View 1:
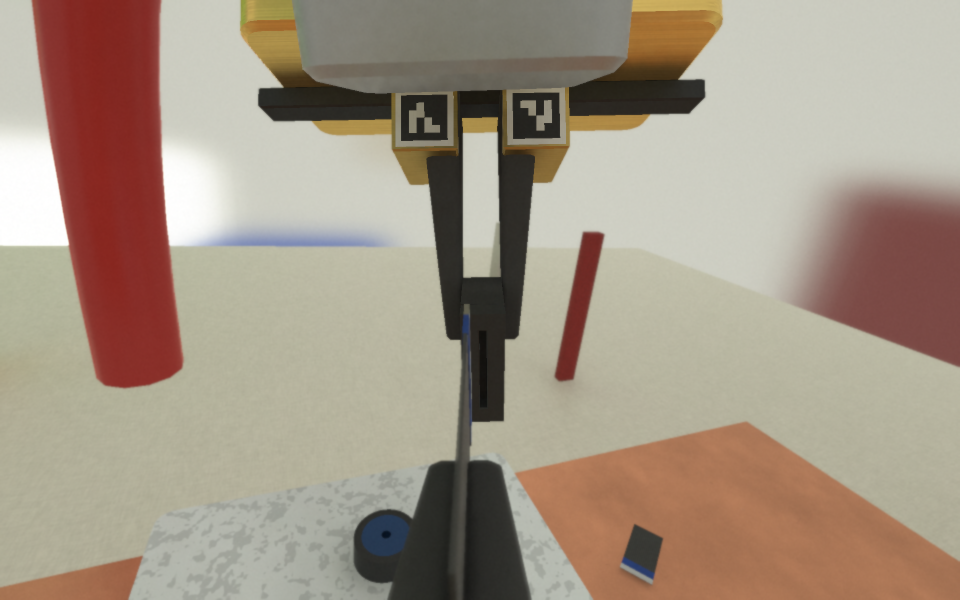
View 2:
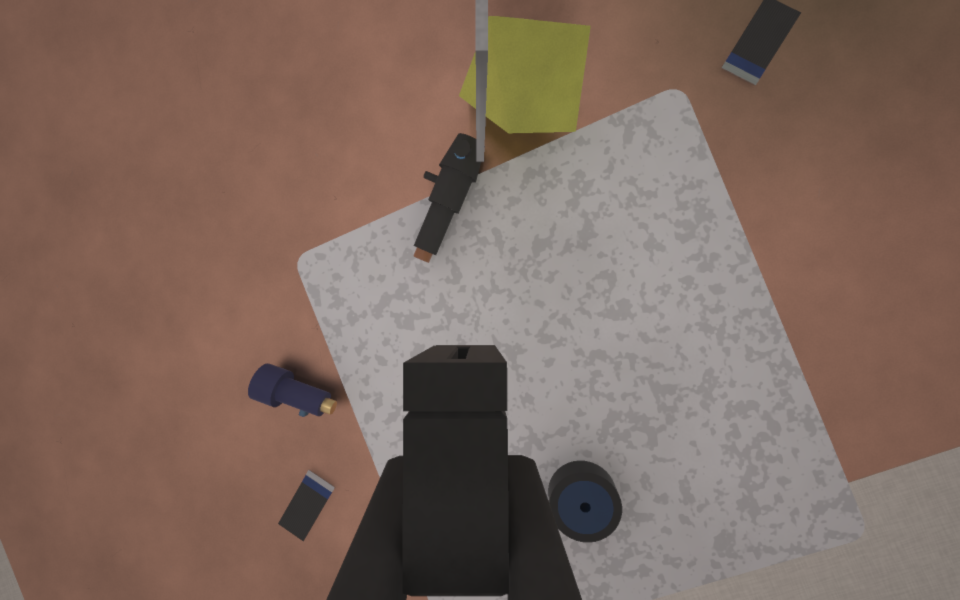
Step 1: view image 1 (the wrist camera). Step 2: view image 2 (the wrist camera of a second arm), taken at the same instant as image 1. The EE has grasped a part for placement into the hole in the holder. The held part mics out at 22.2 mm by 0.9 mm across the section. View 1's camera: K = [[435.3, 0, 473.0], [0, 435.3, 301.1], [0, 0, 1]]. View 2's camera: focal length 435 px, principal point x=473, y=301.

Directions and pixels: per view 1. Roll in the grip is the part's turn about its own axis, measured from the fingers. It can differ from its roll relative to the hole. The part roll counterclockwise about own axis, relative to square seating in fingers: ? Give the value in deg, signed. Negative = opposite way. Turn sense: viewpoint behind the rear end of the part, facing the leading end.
0
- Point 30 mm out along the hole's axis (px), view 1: x=484, y=462
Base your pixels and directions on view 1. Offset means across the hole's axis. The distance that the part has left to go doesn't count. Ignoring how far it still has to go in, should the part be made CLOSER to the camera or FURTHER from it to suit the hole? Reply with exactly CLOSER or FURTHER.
FURTHER
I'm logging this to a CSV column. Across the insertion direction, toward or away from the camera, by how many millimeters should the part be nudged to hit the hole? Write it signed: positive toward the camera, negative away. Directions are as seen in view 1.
-19
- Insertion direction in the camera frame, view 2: [0.00, 1.00, -0.04]
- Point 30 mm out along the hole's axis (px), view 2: x=460, y=141
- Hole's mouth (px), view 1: x=483, y=371
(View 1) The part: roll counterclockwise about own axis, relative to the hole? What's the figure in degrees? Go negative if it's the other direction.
0
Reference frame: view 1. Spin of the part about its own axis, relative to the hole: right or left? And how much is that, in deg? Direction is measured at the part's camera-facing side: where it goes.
0°
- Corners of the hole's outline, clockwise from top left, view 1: x=478, y=331, x=486, y=330, x=487, y=408, x=480, y=408
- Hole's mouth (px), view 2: x=461, y=351
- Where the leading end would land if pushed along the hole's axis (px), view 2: x=482, y=365
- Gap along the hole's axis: 0.024 m
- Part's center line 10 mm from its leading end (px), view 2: x=480, y=21
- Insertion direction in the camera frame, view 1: [0.01, -0.43, 0.90]
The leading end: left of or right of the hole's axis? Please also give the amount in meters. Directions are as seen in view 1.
Left, 0.003 m
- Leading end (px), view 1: x=468, y=359
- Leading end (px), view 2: x=480, y=120
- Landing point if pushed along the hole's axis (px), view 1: x=470, y=302
